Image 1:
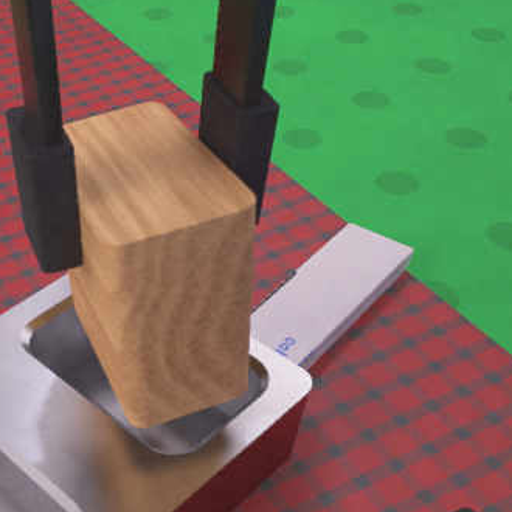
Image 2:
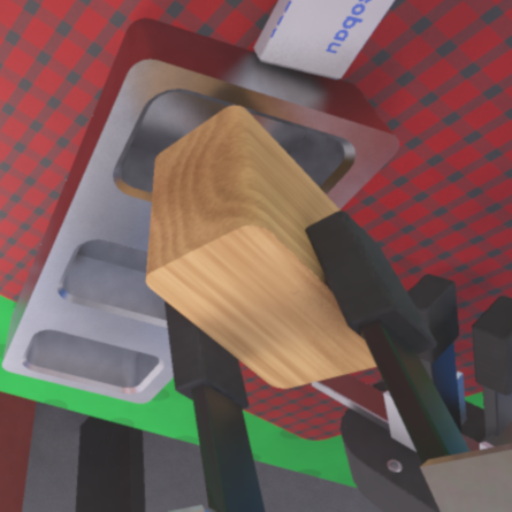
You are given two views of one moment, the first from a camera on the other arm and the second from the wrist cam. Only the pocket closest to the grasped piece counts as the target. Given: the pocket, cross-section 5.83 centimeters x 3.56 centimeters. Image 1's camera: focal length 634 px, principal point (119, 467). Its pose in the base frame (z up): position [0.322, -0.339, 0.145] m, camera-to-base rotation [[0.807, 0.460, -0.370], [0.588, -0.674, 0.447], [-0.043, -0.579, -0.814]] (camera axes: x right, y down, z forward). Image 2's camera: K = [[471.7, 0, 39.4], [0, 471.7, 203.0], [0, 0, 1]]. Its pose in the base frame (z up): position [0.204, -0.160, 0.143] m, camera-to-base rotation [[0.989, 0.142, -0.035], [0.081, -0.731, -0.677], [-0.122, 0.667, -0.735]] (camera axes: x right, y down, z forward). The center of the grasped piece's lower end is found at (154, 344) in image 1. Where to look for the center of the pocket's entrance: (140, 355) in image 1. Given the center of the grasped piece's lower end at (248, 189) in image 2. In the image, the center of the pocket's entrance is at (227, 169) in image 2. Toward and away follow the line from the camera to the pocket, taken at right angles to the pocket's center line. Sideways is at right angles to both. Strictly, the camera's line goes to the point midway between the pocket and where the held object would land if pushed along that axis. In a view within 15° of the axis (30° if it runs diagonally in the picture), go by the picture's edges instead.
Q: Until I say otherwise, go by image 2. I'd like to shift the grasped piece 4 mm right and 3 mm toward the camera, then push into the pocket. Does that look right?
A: Not yet. That move goes the wrong way. Swing the grasped piece's tail end 5° right and 3° away from the camera, pivoting on its leading end. Twist it 25° counterclockwise, as seen from its tail end. Shift the grasped piece 4 mm left and 3 mm toward the camera. Then guide it straight in.
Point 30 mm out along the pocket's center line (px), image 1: (137, 256)
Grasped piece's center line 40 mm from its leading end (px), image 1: (138, 187)
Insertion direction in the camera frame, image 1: [0.04, 0.58, 0.81]
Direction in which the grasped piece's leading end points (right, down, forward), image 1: [0.12, 0.63, 0.77]
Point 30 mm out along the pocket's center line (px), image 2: (248, 243)
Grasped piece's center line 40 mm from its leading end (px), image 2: (266, 301)
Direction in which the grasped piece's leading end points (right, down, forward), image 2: [0.22, -0.65, 0.73]
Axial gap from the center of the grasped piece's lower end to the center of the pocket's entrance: 7 mm
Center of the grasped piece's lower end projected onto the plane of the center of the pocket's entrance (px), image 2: (243, 174)
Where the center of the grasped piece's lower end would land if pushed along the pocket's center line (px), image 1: (154, 365)
